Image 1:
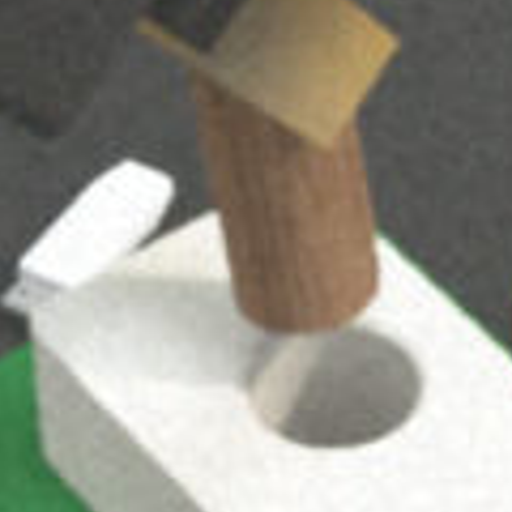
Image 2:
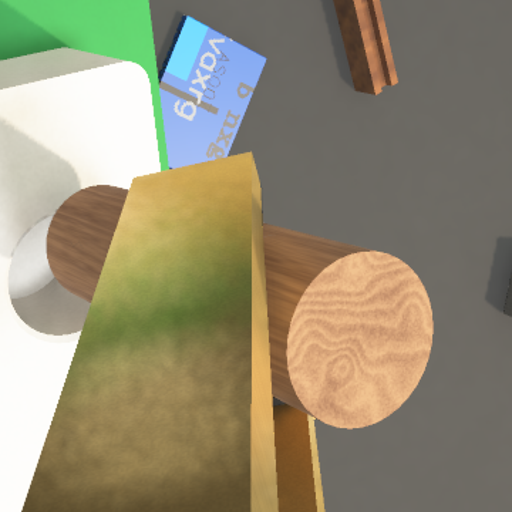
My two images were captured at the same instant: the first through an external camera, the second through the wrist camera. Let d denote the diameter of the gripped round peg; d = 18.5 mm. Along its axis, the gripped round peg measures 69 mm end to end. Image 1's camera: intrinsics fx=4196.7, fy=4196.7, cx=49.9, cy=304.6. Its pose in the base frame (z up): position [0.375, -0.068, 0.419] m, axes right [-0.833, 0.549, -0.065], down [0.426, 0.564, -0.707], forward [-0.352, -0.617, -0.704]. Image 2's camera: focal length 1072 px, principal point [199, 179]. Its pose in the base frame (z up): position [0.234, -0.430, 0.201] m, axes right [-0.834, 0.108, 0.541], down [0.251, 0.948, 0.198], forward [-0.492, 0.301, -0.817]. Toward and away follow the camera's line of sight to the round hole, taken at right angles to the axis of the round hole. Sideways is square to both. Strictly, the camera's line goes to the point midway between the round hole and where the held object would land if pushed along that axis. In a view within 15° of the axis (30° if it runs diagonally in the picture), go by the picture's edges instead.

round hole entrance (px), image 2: [70, 275]
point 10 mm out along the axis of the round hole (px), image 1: [331, 323]
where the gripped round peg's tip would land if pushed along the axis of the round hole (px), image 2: [75, 228]
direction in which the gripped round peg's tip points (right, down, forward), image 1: [0.19, 0.74, 0.64]
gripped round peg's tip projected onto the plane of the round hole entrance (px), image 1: [309, 337]
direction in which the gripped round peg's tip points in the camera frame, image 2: [-0.47, -0.09, 0.88]
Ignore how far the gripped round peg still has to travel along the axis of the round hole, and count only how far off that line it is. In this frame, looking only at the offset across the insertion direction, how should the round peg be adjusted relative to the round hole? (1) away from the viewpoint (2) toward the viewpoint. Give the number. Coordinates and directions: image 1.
2
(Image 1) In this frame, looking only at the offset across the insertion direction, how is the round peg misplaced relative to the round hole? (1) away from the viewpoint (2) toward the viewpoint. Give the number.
1
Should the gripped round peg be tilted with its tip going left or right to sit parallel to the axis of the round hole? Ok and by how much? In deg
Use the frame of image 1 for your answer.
left, 7.1°
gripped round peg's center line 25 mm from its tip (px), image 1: [277, 128]
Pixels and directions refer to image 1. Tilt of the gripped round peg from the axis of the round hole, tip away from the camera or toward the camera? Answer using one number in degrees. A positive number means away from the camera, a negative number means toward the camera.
-3.8
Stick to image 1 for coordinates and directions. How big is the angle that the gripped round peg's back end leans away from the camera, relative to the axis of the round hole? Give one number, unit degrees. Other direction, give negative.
3.8
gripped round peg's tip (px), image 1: [308, 285]
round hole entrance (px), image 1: [333, 380]
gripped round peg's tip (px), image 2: [100, 242]
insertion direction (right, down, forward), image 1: [0.06, 0.71, 0.70]
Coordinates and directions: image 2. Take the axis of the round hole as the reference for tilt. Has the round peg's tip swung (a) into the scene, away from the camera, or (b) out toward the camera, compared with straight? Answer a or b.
a
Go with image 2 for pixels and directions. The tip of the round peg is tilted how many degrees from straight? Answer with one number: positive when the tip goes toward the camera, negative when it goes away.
-7.6°
